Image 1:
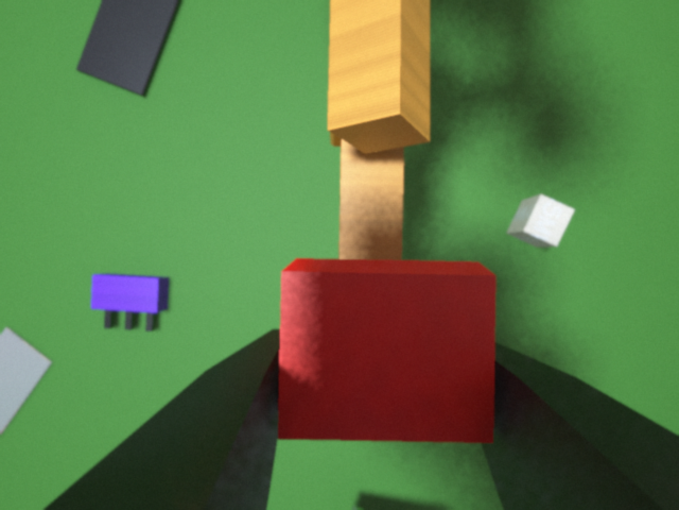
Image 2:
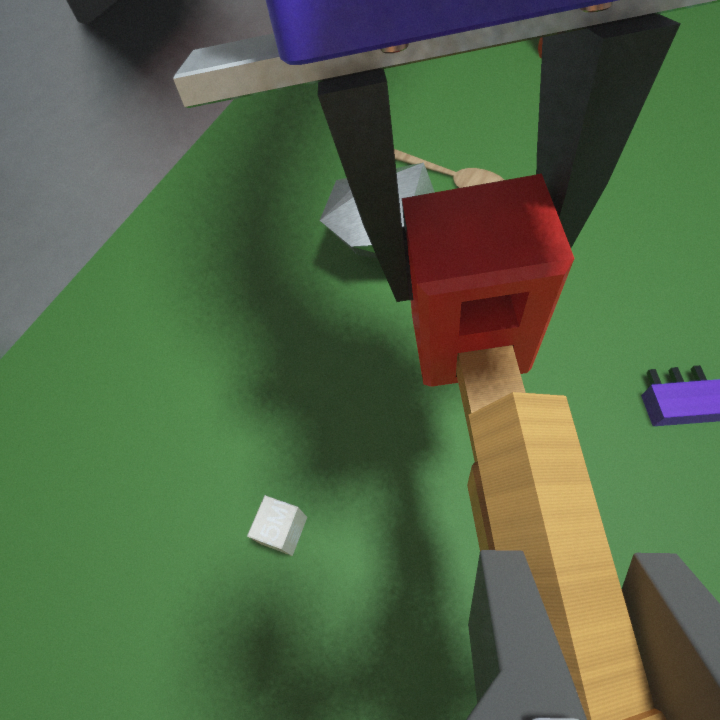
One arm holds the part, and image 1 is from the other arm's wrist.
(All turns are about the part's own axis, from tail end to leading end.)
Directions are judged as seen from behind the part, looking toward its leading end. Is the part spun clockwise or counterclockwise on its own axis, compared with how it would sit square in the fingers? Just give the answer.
Clockwise
